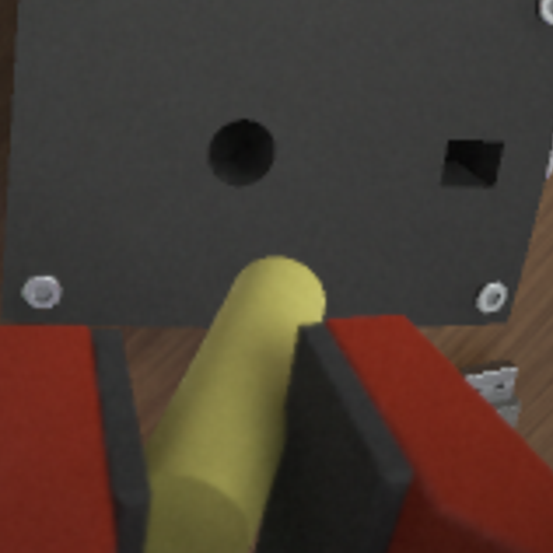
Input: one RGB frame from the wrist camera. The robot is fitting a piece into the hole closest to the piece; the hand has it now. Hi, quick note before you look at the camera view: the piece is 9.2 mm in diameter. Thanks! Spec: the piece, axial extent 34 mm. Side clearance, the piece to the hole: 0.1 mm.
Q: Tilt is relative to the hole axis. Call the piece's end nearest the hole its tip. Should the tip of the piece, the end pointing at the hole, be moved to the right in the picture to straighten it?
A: No
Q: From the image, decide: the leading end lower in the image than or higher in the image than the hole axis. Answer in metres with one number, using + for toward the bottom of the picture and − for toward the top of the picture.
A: 0.0032
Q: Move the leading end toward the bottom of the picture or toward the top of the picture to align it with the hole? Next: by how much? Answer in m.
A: up, 0.0032 m
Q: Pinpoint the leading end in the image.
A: x=277, y=300
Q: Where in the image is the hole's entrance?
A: x=241, y=153
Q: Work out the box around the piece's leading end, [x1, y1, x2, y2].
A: [231, 257, 324, 342]
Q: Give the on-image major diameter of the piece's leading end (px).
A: 94 px
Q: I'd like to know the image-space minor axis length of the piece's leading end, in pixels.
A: 84 px
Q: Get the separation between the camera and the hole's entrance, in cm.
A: 11.4 cm
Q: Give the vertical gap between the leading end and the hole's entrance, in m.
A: 0.0355 m
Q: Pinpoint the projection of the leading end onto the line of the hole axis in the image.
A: x=326, y=269
